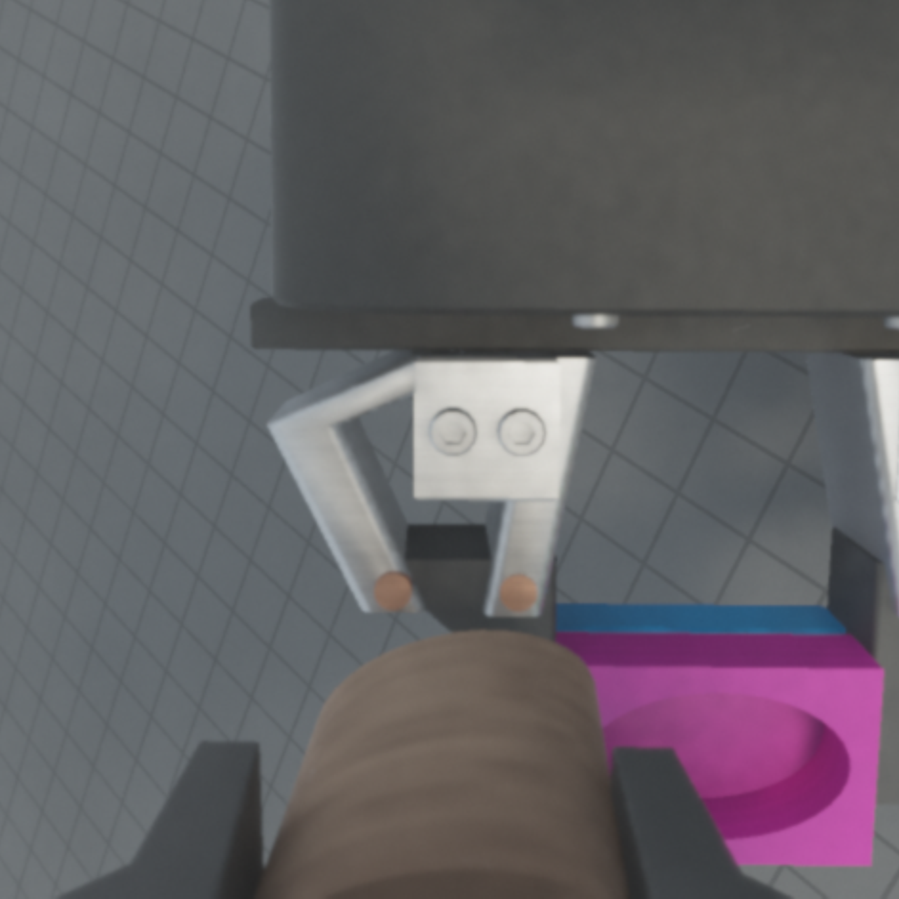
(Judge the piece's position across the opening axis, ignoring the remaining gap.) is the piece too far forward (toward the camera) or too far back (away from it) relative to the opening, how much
too far forward, 19.9 mm
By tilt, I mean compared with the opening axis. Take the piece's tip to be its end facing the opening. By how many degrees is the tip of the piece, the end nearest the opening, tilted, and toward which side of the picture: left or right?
4° to the right
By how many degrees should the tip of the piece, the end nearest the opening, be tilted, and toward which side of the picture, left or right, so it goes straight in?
4° to the left
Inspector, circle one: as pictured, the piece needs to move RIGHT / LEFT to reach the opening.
Right
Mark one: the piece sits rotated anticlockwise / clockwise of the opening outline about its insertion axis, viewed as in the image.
anticlockwise
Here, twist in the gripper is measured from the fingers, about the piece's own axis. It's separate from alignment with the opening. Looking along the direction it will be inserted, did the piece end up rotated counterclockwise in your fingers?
Yes
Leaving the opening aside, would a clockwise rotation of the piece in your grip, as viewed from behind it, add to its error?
No
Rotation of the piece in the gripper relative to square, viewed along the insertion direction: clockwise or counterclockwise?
Counterclockwise
